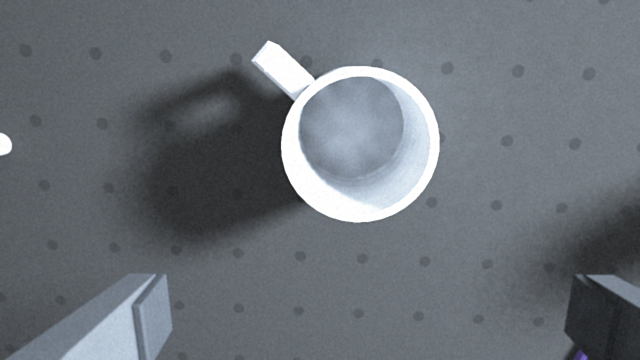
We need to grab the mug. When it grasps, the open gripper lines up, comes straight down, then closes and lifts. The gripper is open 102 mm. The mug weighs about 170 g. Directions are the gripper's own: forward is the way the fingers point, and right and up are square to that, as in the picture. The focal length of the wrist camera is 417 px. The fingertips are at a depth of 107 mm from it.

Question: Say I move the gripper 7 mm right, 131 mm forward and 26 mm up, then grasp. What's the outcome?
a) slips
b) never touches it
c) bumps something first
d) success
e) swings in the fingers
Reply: d
